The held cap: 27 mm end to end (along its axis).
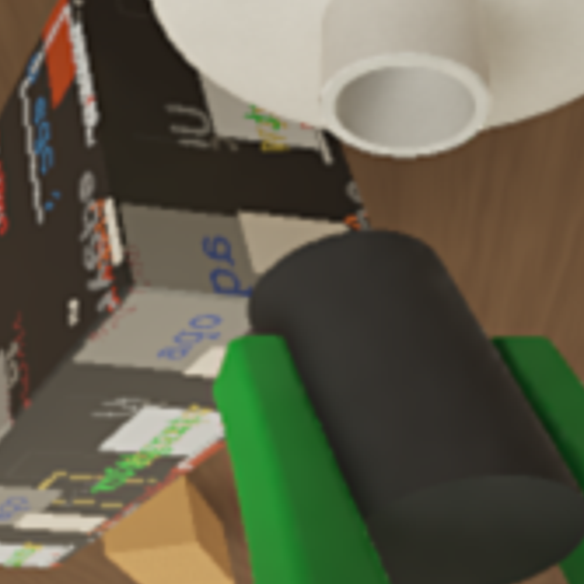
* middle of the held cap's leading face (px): [343, 294]
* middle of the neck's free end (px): [402, 108]
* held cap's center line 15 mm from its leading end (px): [402, 418]
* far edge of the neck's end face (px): [401, 157]
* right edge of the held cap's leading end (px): [443, 276]
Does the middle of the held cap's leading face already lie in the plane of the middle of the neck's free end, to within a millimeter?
no
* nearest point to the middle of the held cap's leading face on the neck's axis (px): [405, 218]
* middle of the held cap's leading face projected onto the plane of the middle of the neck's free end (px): [345, 190]
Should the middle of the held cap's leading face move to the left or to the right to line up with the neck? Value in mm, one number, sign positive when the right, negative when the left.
5
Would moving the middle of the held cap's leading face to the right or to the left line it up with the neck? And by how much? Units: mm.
right, 5 mm
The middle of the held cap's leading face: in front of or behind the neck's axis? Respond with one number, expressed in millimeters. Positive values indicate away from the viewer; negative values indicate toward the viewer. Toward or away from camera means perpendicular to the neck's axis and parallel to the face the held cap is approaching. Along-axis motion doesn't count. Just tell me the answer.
14
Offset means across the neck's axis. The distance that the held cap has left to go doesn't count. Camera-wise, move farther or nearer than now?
Nearer
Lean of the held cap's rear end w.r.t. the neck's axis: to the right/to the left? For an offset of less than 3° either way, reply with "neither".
right
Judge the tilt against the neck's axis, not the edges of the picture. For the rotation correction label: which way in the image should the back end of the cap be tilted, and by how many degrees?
Left, 20°
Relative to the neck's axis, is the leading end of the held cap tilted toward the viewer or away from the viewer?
away
